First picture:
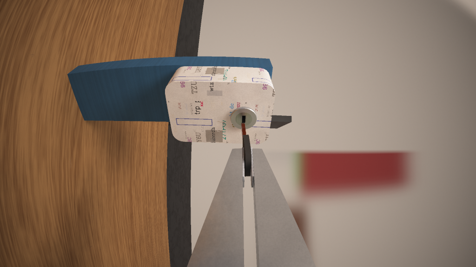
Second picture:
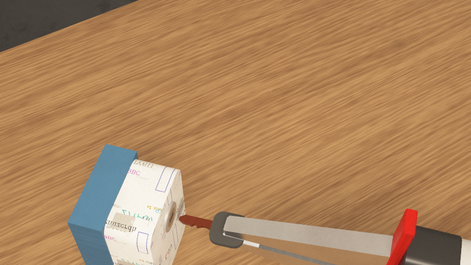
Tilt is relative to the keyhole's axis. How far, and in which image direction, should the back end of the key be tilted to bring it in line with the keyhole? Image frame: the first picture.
3° to the left
